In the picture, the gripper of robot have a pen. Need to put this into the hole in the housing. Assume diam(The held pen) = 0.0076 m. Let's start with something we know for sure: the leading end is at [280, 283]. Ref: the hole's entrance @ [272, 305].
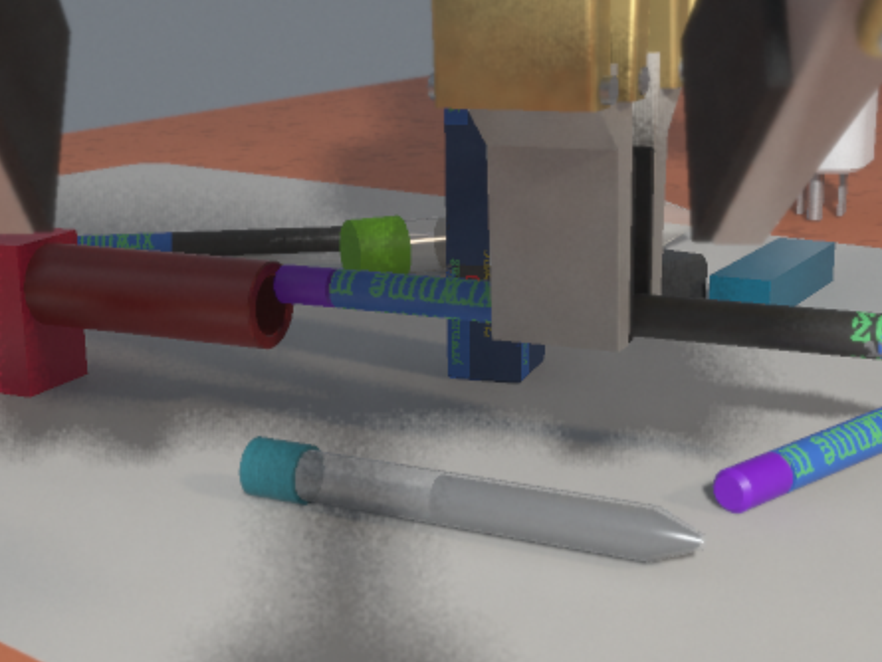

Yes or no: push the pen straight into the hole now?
No. Shift the pen 4 mm toward the bottom of the picture and 2 mm toward the viewer. Then push it straight in.

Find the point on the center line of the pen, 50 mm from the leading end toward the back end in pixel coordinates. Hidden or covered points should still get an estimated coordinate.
[516, 304]

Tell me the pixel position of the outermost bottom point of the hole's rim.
[269, 335]

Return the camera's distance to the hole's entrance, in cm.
31.1 cm

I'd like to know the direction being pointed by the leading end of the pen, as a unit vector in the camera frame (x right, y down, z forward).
[-0.88, -0.11, 0.46]

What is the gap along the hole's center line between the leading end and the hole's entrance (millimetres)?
0 mm

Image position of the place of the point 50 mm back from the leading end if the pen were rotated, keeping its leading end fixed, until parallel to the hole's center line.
[516, 304]

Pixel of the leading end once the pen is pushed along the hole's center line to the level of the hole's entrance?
[279, 283]
